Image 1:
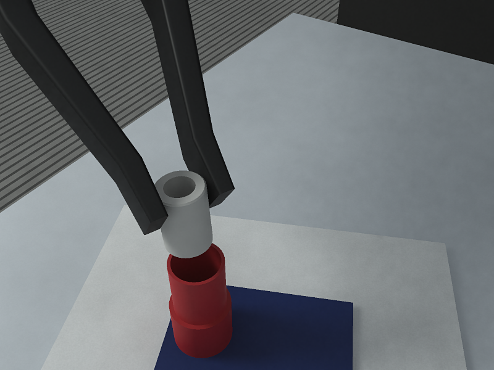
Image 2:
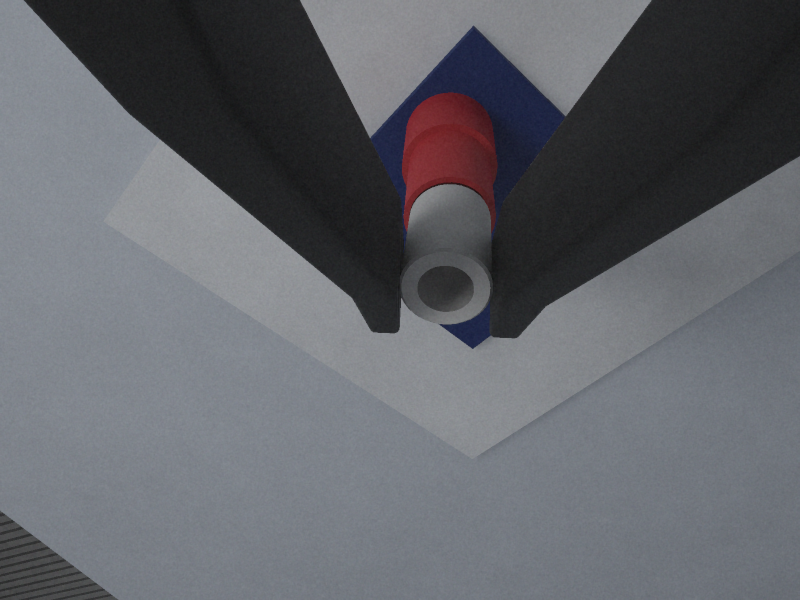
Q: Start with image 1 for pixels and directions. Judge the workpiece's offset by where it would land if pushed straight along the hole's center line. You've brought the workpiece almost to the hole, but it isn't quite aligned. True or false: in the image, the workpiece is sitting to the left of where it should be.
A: True
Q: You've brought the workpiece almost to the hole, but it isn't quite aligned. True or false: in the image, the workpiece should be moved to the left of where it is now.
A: False
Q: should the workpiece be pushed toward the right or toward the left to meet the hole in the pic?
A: toward the right
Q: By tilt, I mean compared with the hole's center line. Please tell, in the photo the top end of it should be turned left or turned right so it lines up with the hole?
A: right
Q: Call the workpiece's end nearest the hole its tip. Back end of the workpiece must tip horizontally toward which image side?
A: Right
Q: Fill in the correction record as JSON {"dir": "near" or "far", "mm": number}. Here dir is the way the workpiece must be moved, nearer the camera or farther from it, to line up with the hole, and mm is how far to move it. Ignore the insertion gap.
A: {"dir": "near", "mm": 4.3}
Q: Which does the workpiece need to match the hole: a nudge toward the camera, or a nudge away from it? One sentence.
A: It needs a nudge toward the camera.
